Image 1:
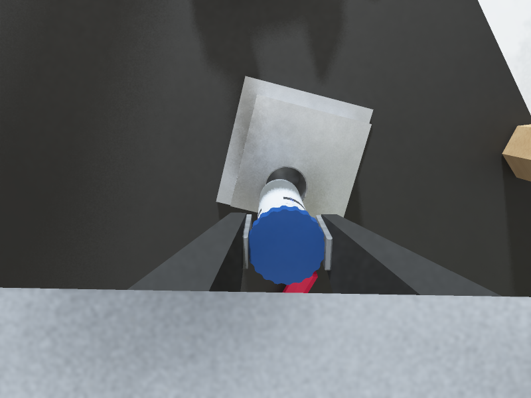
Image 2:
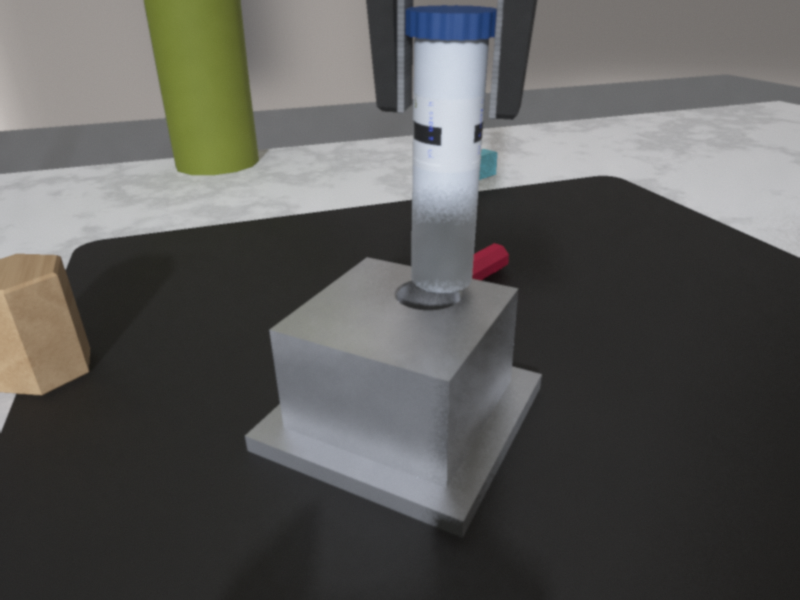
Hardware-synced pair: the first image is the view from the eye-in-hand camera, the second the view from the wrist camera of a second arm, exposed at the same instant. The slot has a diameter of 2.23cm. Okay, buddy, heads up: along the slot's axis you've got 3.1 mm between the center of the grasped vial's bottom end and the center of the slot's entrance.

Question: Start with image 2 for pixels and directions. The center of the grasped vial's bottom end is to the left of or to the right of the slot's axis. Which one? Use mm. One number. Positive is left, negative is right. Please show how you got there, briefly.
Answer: Tip at (441, 280), slot at (428, 293)
Gap along the axis ≈ 3.1 mm
Pushed straight in, it lands at (441, 287)
Its miss has a component of 12.9 px right
Scale that way ≈ 2.83 px/mm
Offset = 12.9 / 2.83 = 4.6 mm
Answer: -4.6

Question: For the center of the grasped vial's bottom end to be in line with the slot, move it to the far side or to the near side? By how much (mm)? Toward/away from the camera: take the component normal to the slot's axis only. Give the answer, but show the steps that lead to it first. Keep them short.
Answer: Image 2: tip at (441, 280), slot at (428, 293)
Image 1: tip at (279, 198), slot at (286, 187)
Let g be the gap along the axis, d the offset away from image 2's camera, and s the offset to the right in image 2
s ≈ 4.6 mm
In image 2 it looks 4.9 mm out along the axis: 0.88 g + 0.47 d - 0.01 s = 4.9
In image 1 it looks 4.3 mm out along the axis: 0.21 g + 0.96 d - 0.16 s = 4.3
Solving: g = 3.2 mm, d = 4.5 mm
Answer: near side, 4.5 mm

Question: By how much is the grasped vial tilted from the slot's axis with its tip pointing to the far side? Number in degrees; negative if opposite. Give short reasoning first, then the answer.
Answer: If it were straight, the grasped vial would be seen about 63° from end-on
It's seen about 61° from end-on
Its rear end leans 63 - 61 = 2° to the near side, so its tip points to the far side
Answer: 2

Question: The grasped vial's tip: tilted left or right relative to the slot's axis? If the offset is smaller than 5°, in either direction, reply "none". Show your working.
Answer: Tip at (441, 280)
50 mm back along its center line: (447, 140)
If it were straight, that would be at (443, 138)
The difference has a component of 3.9 px right
At about 3.19 px/mm, that's 3.9 / 3.19 = 1.2 mm
Its rear end leans asin(1.2 / 50) = 1° that way, so its tip points left
Answer: none

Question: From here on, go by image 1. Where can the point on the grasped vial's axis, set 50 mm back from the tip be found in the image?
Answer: (282, 221)

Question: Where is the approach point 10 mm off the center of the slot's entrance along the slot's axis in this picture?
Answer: (287, 191)

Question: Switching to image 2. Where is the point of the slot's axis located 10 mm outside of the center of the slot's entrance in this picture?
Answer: (428, 268)

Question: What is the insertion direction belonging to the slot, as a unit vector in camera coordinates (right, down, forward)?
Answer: [0.02, 0.88, 0.47]

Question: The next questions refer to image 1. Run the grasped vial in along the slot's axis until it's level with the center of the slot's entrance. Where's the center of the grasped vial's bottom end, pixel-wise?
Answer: (279, 197)

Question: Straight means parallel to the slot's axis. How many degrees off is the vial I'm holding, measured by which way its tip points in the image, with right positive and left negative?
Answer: 2°

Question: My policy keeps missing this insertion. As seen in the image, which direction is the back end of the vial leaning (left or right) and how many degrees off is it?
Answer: Left, 2 degrees
